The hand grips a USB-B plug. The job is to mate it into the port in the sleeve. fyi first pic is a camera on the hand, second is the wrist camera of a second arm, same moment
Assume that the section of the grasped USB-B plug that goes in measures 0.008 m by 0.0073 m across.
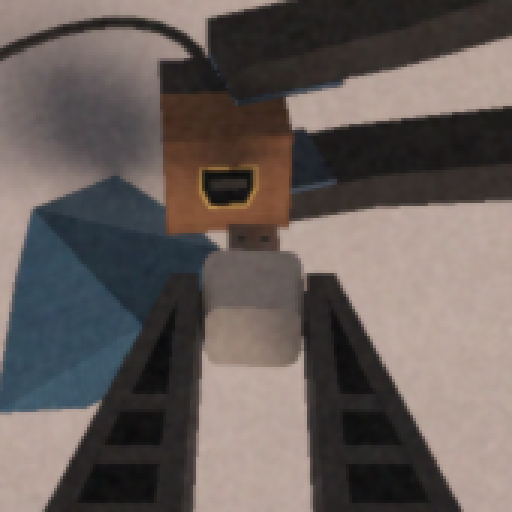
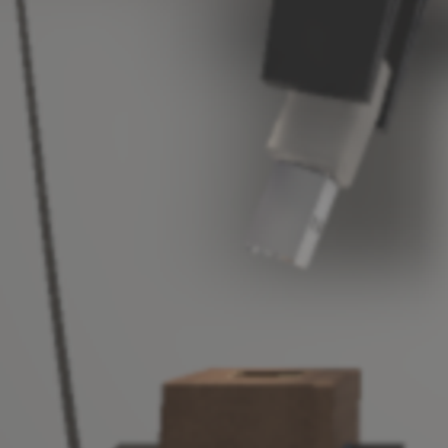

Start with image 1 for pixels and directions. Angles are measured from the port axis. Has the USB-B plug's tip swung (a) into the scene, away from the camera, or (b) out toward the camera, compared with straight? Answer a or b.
a

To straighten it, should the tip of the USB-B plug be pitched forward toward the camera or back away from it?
The tip should be pitched forward toward the camera.

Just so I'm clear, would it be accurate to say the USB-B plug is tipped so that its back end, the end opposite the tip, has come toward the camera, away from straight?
Yes

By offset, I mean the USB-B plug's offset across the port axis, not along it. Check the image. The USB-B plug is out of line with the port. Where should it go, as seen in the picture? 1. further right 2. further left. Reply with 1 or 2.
2

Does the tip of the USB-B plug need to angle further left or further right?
Further left

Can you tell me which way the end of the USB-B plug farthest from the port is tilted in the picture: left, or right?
Left
